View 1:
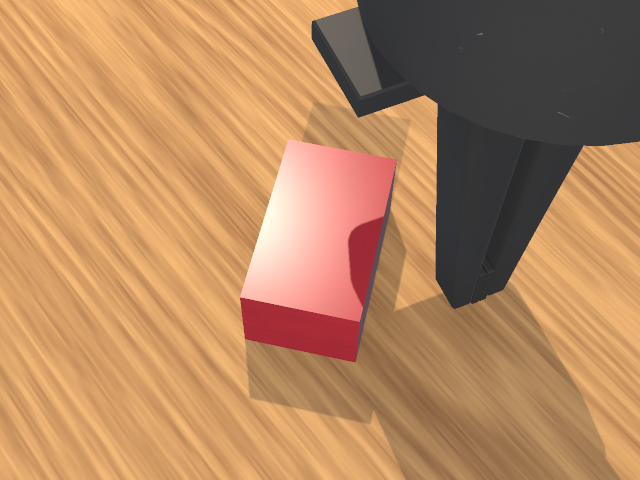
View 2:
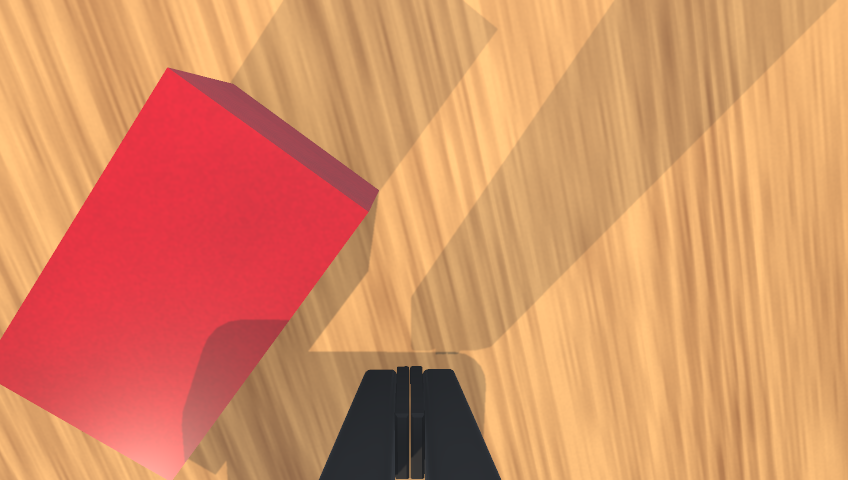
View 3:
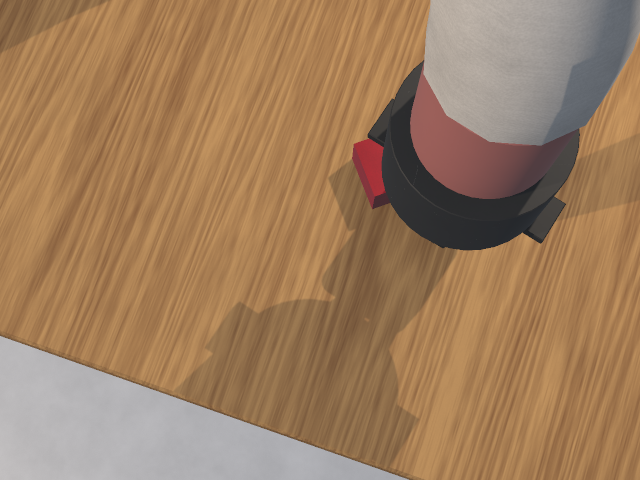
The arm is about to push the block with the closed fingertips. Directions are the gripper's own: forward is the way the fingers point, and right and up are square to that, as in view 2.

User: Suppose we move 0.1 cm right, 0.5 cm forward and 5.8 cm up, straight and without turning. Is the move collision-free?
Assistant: No

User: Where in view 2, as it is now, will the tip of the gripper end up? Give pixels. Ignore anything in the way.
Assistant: [412, 104]

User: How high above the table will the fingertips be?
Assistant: 0.4 cm

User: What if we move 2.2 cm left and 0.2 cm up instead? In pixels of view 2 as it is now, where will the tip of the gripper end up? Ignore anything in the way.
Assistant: [303, 387]

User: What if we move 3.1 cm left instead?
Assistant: [258, 395]

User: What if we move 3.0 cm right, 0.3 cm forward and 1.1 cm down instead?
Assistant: [544, 427]
